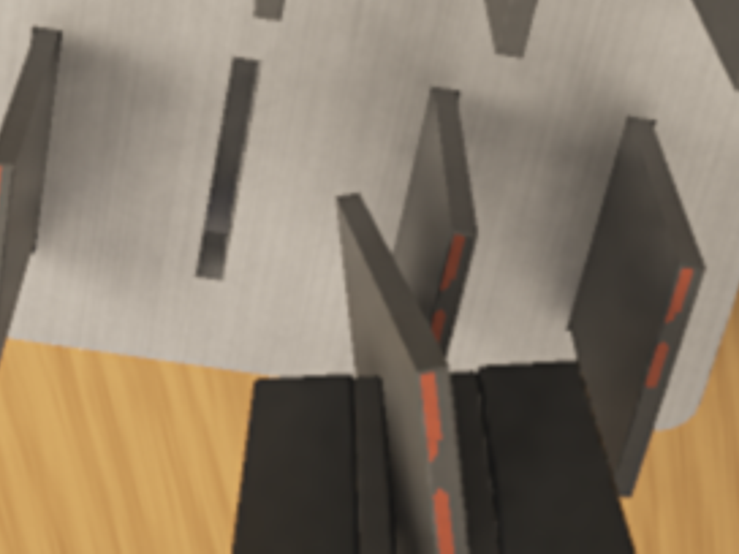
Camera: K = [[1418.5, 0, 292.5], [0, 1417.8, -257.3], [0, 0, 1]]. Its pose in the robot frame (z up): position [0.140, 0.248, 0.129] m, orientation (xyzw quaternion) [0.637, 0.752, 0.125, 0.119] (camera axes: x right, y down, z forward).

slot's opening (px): (227, 172)
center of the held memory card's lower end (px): (362, 333)
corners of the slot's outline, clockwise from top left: (232, 55), (263, 60), (223, 281), (194, 277)
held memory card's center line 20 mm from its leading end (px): (413, 458)
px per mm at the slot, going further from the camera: 9.1
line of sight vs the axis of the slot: 36.8 degrees
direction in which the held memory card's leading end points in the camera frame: [-0.13, -0.02, 0.99]
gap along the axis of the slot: 0.014 m
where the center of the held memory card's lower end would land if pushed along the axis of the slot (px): (358, 222)
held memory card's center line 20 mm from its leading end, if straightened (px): (370, 540)

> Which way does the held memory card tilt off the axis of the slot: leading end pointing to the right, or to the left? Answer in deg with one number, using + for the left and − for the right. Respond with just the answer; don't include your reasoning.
8.0

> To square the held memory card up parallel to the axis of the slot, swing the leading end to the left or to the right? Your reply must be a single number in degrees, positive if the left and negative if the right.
-8.0

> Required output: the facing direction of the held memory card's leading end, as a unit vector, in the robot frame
[0.33, -0.09, -0.94]

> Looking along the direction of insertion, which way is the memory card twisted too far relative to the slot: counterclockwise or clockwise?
counterclockwise

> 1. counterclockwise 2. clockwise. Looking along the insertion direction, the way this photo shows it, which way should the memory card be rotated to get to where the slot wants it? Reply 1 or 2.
2

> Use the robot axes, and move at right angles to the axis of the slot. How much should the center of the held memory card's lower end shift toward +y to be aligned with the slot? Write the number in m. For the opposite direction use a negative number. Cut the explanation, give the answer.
-0.013

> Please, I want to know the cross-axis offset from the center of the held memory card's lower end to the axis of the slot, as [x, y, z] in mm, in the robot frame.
[-3.4, -12.8, 0.0]

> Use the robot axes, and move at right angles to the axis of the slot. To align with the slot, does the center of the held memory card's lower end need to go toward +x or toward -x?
-x

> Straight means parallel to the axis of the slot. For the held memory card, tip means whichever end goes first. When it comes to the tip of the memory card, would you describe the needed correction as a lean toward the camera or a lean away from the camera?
Toward

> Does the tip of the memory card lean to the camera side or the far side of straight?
It leans to the far side, by 18.8°.

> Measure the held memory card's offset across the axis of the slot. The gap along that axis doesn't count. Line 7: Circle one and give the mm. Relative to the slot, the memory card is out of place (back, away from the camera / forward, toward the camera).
Back, away from the camera, 5 mm

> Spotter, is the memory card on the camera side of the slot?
No
